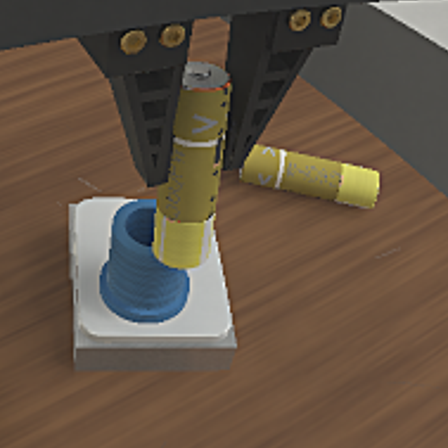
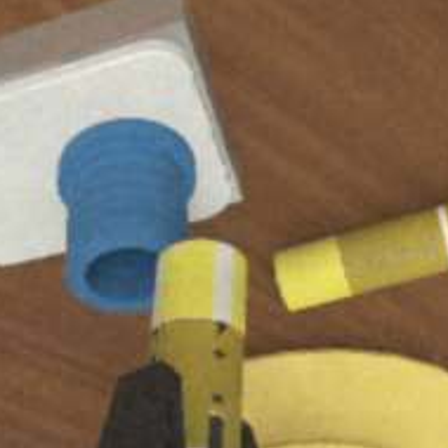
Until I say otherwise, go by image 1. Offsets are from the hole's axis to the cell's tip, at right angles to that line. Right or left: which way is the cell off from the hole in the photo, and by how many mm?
Right, 8 mm
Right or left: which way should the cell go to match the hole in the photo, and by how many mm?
Left, 8 mm
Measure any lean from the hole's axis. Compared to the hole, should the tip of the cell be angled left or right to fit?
Left.
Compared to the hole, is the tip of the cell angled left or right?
Right.
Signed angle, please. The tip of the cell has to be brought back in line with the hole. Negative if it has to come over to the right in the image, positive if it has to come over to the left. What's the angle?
3.2°
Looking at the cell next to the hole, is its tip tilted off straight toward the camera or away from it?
Its tip is tilted off toward the camera.
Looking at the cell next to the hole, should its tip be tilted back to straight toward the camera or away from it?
Its tip should be tilted back away from the camera.
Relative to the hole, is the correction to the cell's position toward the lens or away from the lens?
Away from the lens
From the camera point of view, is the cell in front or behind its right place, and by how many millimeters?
In front, 12 mm
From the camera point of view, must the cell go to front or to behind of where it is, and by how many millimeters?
To behind, 12 mm
